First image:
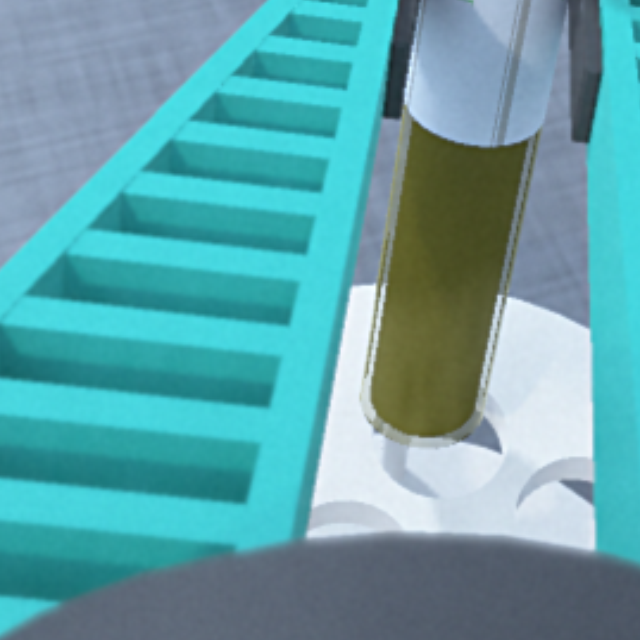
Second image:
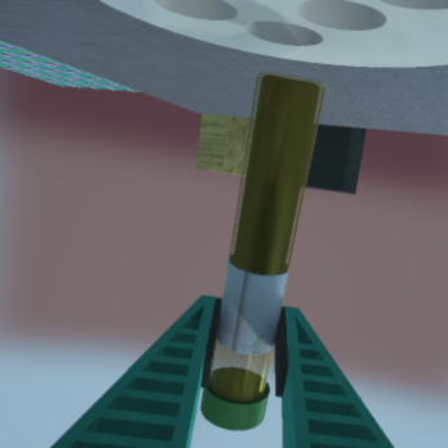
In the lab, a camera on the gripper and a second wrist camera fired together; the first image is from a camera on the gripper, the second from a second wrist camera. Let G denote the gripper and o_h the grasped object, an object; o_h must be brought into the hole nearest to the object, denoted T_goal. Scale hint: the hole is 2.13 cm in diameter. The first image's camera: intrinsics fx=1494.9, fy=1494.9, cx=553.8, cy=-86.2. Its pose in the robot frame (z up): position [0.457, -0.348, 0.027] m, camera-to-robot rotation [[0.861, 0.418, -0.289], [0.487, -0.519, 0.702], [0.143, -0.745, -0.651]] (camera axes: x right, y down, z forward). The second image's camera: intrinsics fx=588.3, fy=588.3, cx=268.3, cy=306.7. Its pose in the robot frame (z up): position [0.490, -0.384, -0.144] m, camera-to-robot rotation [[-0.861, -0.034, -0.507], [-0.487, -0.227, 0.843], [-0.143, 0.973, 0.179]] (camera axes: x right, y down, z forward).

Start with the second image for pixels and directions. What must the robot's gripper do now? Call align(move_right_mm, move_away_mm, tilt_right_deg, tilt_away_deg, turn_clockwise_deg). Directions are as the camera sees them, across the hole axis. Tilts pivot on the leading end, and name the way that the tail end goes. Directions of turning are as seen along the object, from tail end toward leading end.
align(-3.8, 1.7, 2, -15, 0)
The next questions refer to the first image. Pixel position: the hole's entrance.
(440, 433)
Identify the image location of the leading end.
(421, 404)
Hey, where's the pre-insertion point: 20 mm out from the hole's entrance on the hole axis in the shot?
(453, 363)
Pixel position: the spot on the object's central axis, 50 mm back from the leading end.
(470, 132)
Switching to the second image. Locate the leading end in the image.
(292, 76)
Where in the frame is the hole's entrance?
(283, 34)
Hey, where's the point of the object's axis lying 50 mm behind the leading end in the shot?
(261, 249)
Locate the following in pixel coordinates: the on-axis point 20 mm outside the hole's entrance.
(273, 110)
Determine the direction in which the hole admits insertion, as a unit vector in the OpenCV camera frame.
[0.14, -0.97, -0.18]
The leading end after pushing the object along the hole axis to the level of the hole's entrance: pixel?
(298, 34)
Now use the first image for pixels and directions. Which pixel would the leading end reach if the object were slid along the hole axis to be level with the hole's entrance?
(415, 441)
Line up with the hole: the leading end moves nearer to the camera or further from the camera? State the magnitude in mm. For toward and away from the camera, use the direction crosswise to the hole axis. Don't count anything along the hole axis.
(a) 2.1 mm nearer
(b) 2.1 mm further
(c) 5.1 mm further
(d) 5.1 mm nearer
b
